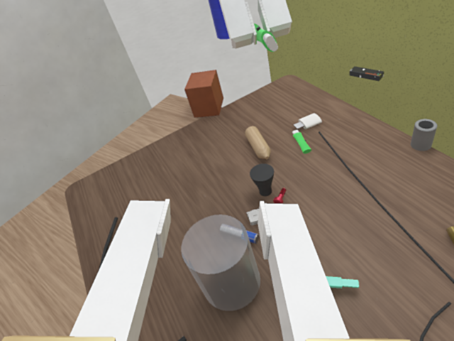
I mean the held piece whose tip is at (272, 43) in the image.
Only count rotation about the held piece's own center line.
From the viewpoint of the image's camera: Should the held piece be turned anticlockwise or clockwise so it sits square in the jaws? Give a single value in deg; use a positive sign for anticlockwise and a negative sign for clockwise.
-21

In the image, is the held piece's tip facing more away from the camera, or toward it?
Toward
